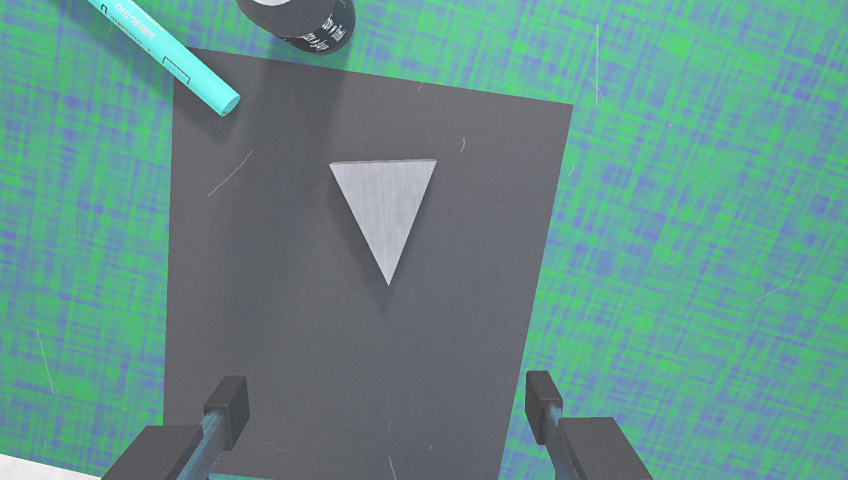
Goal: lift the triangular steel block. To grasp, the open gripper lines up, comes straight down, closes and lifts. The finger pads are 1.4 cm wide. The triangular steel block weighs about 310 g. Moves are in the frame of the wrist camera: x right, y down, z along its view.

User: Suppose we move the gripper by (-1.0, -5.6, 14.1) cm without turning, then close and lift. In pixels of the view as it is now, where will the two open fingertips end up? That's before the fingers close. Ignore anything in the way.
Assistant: (308, 236) and (464, 234)

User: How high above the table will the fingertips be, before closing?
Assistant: 0.8 cm

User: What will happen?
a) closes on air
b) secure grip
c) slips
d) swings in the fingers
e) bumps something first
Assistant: b
